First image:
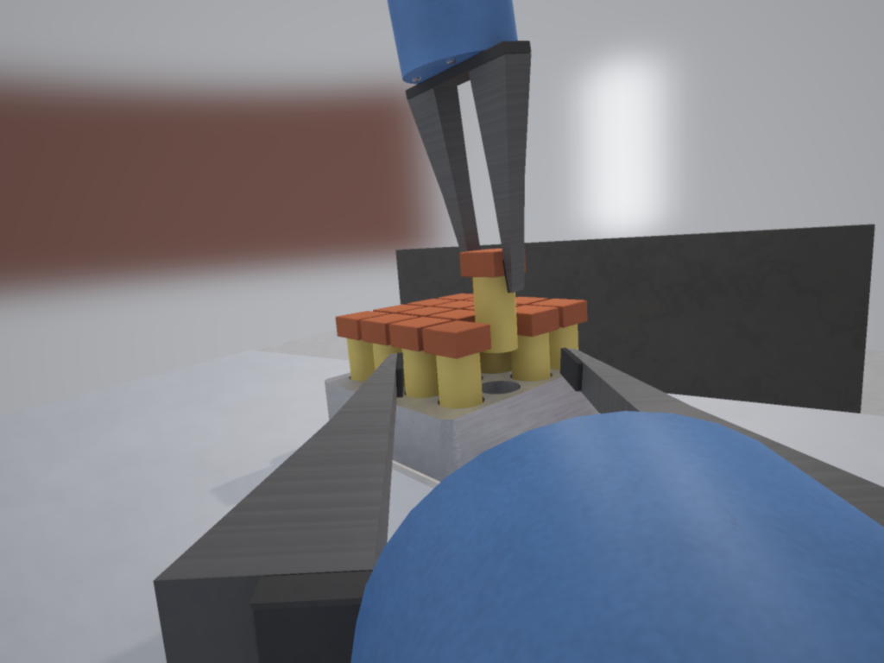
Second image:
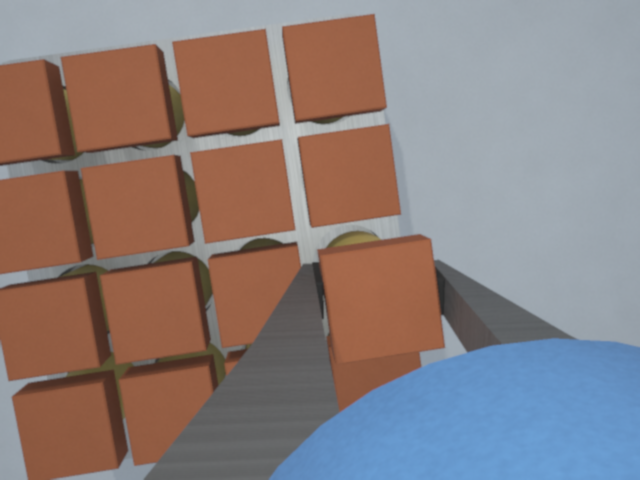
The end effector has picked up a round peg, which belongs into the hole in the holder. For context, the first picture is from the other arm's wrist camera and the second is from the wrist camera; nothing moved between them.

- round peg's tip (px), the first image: [497, 348]
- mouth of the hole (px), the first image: [498, 387]
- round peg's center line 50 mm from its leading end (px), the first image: [493, 269]
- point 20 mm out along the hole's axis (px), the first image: [496, 356]
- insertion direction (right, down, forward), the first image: [0.07, 0.98, 0.19]
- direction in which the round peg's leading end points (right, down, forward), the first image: [0.07, 0.98, 0.19]
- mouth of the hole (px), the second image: [350, 262]
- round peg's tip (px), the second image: [356, 268]
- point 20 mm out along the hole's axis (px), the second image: [356, 269]
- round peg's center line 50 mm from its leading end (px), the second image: [377, 294]
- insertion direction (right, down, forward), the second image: [-0.05, -0.09, 0.99]
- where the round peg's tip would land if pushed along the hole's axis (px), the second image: [349, 258]
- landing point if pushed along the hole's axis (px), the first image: [499, 386]

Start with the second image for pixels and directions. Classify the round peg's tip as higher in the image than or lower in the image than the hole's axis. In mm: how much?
higher, 1 mm
